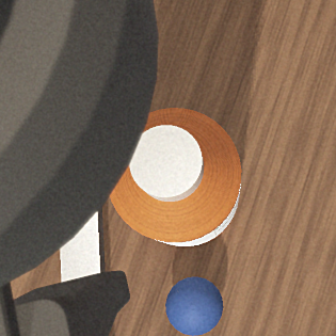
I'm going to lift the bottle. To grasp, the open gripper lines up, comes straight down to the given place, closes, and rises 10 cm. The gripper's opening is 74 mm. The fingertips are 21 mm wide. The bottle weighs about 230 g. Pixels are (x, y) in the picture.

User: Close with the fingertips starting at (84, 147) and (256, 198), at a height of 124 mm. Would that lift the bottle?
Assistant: Yes
